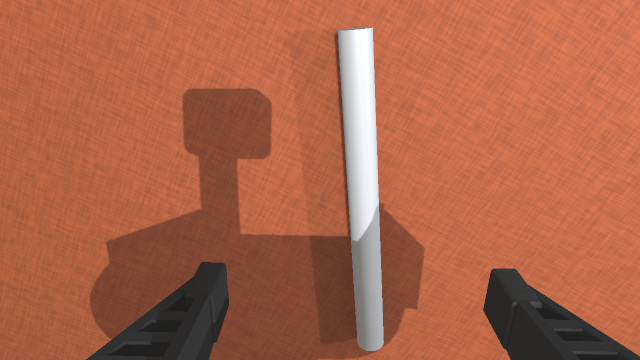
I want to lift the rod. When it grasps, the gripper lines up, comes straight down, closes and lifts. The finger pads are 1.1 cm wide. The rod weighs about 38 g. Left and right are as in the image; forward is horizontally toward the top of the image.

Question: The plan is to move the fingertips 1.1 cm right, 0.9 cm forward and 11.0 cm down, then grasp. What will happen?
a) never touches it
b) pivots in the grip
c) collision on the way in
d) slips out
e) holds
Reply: a

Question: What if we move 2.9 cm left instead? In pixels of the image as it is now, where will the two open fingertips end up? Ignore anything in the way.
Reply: (117, 283) and (374, 289)

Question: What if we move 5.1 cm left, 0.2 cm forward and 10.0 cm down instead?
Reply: (165, 153) and (305, 156)
